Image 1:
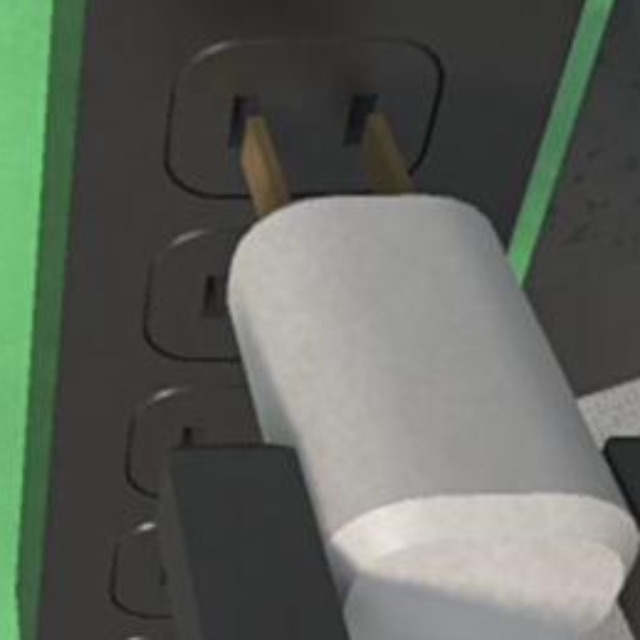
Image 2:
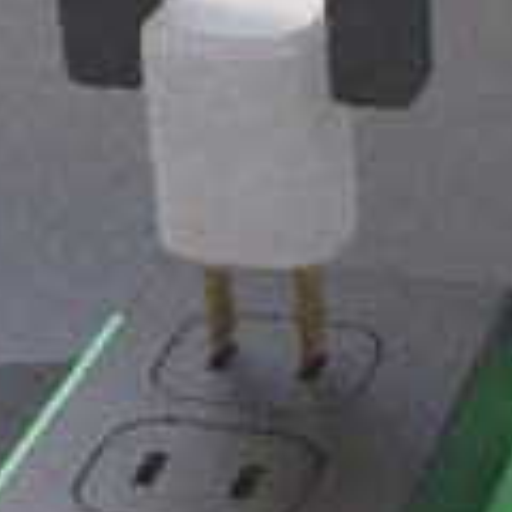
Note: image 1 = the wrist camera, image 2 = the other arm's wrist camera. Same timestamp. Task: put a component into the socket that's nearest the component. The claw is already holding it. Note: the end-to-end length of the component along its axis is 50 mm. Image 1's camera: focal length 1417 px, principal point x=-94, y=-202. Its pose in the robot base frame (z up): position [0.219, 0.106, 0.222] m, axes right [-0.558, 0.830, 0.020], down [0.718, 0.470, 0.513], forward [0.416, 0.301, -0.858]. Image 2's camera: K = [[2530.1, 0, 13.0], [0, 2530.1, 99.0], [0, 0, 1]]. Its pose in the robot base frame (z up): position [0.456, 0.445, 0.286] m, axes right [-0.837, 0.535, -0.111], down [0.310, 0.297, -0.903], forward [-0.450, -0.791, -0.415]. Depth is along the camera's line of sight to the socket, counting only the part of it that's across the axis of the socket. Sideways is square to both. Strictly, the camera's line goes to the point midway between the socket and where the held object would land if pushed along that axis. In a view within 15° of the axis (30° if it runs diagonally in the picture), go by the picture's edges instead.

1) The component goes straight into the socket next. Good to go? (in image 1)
Yes. It's lined up and straight, so push it straight in.
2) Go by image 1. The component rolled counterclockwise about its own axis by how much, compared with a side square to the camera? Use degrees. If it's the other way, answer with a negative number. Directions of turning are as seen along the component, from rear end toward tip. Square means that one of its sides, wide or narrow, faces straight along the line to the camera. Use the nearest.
-22
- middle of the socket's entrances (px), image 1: x=301, y=121
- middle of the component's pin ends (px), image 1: x=310, y=134
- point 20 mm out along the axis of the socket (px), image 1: x=355, y=268
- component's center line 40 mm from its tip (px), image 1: x=437, y=482
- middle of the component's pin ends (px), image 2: x=268, y=347
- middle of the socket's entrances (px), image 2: x=267, y=361
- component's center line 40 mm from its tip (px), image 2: x=246, y=78
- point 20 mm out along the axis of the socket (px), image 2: x=256, y=230
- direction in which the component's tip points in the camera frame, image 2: [0.11, 0.90, 0.42]
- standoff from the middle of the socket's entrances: 0.2 cm
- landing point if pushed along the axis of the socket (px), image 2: x=269, y=361
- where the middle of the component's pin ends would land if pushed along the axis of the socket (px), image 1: x=304, y=120
